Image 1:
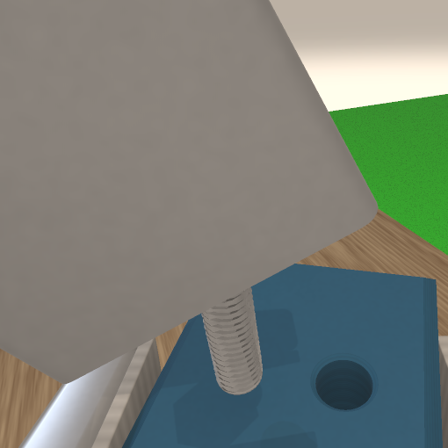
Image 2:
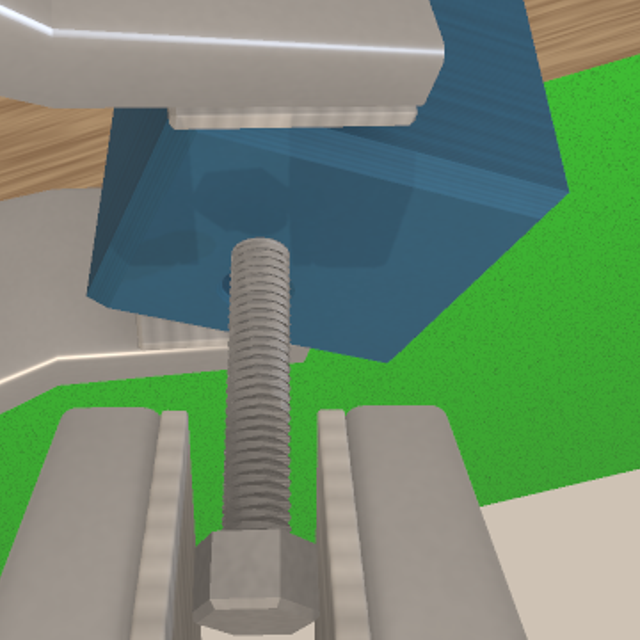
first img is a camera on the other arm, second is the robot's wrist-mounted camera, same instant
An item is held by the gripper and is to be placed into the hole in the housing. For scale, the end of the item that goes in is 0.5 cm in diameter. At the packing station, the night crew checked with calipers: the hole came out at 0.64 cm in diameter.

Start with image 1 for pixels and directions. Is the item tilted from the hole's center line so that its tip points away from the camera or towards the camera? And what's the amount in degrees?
0 degrees
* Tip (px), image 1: [240, 375]
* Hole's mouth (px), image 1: [344, 380]
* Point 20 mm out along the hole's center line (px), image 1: [347, 240]
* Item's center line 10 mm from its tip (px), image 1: [227, 309]
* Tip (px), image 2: [260, 252]
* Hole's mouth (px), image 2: [255, 290]
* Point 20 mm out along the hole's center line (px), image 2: [251, 499]
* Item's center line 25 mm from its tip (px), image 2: [255, 561]
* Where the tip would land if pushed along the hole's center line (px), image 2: [260, 222]
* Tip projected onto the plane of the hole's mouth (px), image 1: [243, 392]
